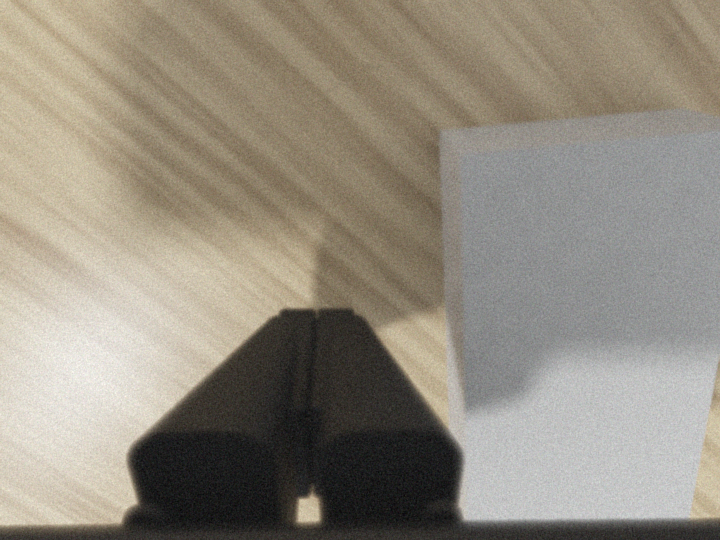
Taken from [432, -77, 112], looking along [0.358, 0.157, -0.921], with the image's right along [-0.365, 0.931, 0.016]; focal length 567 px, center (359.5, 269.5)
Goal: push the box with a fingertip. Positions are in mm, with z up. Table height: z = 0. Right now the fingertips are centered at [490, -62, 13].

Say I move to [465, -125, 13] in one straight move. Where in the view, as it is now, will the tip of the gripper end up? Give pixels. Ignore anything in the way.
[15, 114]

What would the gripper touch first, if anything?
Nothing
